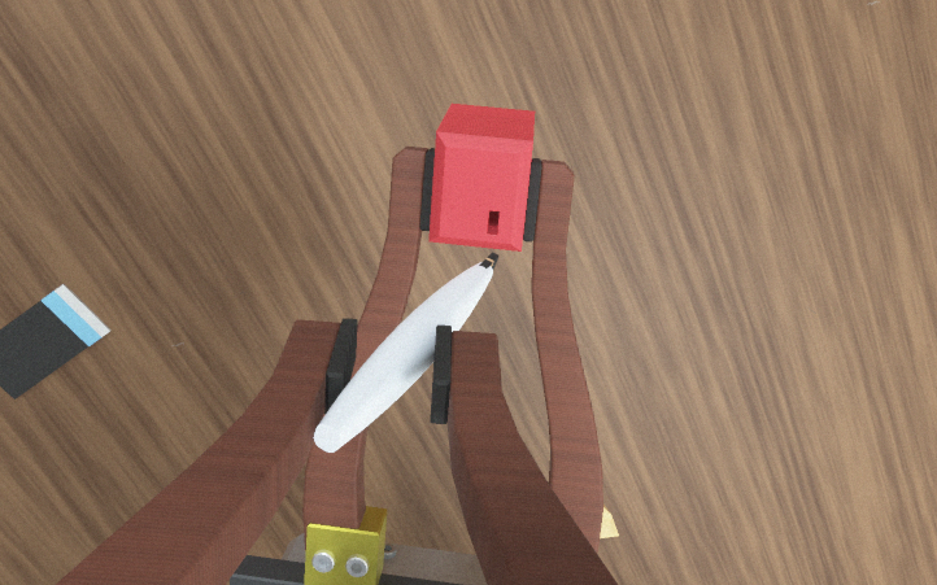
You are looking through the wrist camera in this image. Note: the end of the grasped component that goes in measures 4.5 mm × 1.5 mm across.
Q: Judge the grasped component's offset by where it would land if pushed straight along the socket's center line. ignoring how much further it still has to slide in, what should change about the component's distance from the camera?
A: make it closer
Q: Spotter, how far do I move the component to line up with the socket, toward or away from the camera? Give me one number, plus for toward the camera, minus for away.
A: +4 mm
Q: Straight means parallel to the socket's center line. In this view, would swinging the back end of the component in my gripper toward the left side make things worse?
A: Yes
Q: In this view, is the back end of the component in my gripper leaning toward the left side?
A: Yes
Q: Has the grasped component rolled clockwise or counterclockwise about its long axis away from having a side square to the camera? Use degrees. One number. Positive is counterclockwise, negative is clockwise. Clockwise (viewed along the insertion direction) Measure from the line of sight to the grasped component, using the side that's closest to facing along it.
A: 19.2
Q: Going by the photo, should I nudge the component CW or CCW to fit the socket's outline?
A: Nudge it 15.3° CCW.
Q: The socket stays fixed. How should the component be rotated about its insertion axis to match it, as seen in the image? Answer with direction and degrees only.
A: counterclockwise 15.3 degrees
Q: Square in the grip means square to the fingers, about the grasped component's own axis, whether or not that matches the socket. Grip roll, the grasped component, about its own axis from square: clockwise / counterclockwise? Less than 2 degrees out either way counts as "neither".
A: Clockwise
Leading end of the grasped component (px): (492, 263)
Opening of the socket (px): (492, 223)
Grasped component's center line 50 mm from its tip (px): (379, 382)
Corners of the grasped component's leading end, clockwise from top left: (492, 251), (499, 254), (492, 274), (485, 270)
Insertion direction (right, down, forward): [0.10, -0.32, 0.94]
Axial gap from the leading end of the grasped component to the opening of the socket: 11 mm
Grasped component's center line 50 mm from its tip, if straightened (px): (470, 398)
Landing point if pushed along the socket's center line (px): (495, 242)
